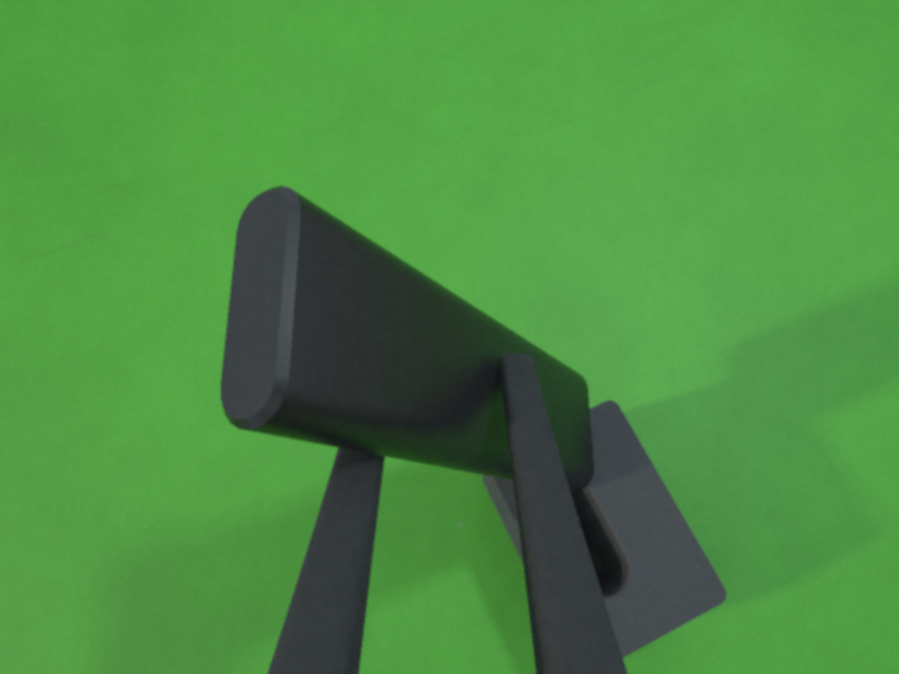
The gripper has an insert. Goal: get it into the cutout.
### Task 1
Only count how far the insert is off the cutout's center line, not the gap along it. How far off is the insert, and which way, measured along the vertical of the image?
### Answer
28 mm toward the top
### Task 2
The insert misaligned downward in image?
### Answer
No
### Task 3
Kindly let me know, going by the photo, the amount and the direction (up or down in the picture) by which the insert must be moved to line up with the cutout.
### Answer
Down, 28 mm
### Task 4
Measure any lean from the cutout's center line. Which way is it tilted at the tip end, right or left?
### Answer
right
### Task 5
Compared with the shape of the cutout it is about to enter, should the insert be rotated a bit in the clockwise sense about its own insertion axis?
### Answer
No
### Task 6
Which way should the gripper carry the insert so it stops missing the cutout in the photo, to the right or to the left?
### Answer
It should carry it to the right.
